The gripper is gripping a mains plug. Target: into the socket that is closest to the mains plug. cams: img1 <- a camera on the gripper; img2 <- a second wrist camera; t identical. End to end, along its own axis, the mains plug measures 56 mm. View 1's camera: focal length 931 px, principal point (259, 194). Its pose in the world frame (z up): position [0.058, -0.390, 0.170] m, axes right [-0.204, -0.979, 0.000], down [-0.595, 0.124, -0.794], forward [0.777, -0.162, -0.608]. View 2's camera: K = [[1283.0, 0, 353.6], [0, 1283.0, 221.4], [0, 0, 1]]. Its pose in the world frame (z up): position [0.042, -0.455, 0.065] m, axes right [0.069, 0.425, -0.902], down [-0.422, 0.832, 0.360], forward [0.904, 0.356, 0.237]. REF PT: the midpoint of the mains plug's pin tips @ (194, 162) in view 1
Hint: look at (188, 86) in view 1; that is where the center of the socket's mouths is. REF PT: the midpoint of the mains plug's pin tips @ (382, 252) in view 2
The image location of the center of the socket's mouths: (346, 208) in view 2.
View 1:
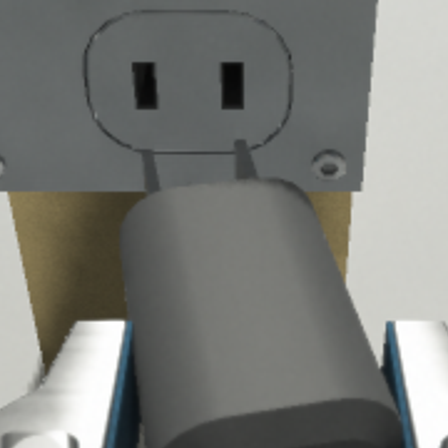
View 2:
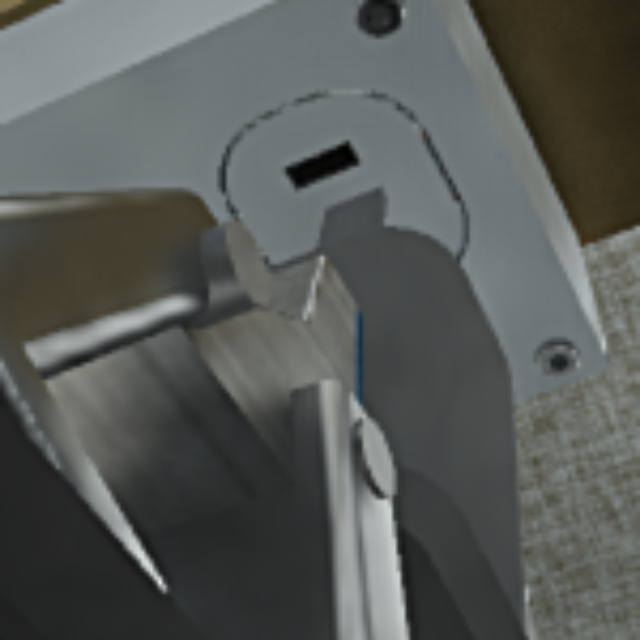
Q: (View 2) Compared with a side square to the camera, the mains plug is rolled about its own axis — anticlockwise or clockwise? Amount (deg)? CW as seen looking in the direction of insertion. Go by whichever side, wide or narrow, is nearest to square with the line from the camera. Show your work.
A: Across its tip, its midline runs from (355, 263) to (410, 242)
Square to the camera, that would run from (352, 248) to (412, 256)
So it's rolled about 31° anticlockwise
=> Anticlockwise, 31°
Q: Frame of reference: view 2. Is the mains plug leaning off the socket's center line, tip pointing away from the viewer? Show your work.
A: Tip at (382, 252)
20 mm back along its center line: (369, 352)
If it were straight, that would be at (390, 383)
The difference has a component of 29.3 px toward the viewer
At about 8.17 px/mm, that's 29.3 / 8.17 = 3.6 mm
Its rear end leans asin(3.6 / 20) = 10° that way, so its tip points away from the viewer
=> Yes
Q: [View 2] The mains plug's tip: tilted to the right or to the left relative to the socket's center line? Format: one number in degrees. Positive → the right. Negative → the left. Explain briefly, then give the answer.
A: Tip at (382, 252)
20 mm back along its center line: (369, 352)
If it were straight, that would be at (390, 383)
The difference has a component of 19.7 px to the left
At about 10.97 px/mm, that's 19.7 / 10.97 = 1.8 mm
Its rear end leans asin(1.8 / 20) = 5° that way, so its tip points to the right
=> 5
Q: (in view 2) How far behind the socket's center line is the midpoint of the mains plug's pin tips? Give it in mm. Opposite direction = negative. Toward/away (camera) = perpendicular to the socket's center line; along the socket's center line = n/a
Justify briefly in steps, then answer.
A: View 2: tip at (382, 252), socket at (346, 208)
View 1: tip at (194, 162), socket at (188, 86)
Let g be the gap along the axis, d the offset away from view 2's camera, and s the offset to the right in view 2
s ≈ 3.7 mm
In view 2 it looks 4.8 mm out along the axis: 0.57 g + 0.82 d - 0.02 s = 4.8
In view 1 it looks 2.0 mm across the axis (right is positive): -0.97 d - 0.26 s = 2.0
Solving: g = 12.9 mm, d = -3.1 mm
=> -3.1
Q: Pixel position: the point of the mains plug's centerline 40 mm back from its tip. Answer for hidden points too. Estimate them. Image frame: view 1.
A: (250, 376)
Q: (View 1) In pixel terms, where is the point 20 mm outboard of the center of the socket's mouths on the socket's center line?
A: (179, 166)
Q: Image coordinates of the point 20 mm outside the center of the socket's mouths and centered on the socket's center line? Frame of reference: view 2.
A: (349, 321)
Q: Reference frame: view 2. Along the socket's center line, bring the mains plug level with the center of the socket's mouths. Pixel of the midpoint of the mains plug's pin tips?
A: (378, 184)
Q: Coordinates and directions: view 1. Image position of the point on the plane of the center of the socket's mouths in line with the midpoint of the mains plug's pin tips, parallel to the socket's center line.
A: (199, 112)
